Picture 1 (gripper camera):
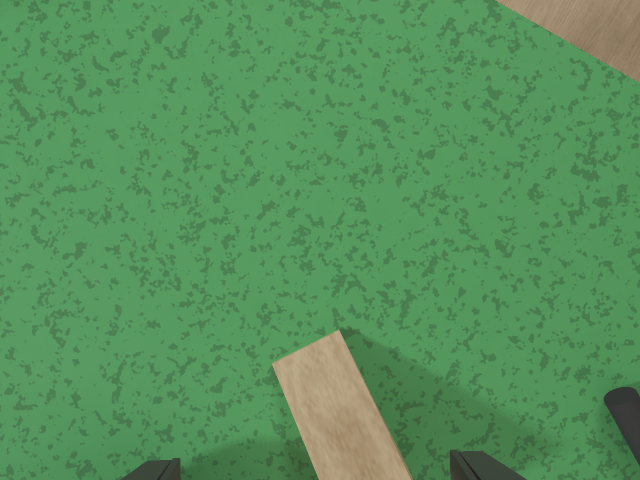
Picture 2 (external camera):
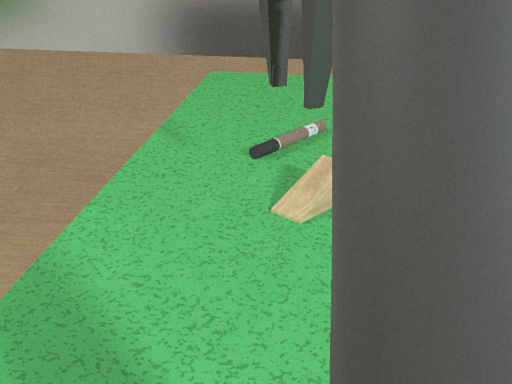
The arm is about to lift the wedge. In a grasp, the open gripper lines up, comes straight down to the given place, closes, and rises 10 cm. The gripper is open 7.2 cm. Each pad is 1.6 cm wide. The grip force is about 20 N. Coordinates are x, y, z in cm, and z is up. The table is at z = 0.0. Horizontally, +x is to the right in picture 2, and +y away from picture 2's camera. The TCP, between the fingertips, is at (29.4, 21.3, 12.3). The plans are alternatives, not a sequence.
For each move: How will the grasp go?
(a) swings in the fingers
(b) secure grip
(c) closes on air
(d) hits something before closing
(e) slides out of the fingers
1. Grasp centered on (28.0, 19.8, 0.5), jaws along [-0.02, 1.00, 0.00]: d
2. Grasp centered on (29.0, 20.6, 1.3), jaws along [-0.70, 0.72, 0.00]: c
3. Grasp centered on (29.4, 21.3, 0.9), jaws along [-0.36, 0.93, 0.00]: e
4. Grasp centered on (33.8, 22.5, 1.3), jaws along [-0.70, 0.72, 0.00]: d
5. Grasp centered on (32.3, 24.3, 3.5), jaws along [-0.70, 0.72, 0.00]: c
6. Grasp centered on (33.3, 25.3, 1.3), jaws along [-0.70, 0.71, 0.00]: b
